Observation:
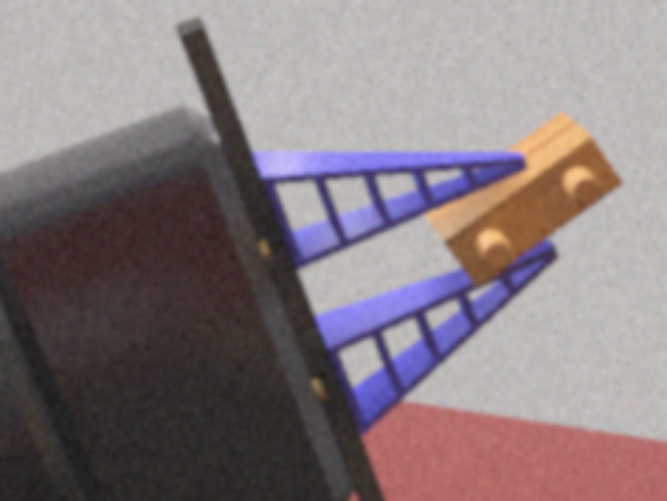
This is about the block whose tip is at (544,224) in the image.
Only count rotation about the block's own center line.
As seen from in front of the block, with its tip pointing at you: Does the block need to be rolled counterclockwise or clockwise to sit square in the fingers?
Clockwise
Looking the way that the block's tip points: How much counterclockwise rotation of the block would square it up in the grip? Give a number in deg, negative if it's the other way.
15
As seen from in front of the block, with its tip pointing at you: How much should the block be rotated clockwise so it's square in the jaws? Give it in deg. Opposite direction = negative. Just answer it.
15
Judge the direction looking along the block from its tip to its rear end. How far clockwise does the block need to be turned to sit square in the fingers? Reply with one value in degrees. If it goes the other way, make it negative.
15
